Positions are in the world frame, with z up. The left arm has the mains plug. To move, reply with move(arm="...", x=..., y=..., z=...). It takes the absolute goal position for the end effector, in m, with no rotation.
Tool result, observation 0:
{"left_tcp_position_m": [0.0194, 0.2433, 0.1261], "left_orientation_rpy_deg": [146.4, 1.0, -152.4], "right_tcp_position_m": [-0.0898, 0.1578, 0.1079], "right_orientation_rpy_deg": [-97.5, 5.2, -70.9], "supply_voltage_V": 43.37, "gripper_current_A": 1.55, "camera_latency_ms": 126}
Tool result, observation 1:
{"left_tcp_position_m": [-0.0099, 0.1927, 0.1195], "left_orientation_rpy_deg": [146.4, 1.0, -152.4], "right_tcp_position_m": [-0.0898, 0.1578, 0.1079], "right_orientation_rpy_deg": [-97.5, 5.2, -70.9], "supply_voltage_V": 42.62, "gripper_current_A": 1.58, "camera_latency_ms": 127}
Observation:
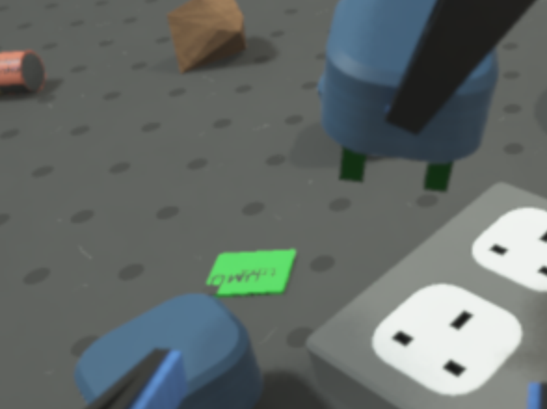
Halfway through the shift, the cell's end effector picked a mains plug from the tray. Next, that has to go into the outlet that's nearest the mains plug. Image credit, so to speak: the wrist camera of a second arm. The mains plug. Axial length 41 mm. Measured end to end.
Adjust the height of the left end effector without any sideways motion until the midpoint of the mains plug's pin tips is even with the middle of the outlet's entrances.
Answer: move(arm="left", x=-0.0099, y=0.1927, z=0.0480)
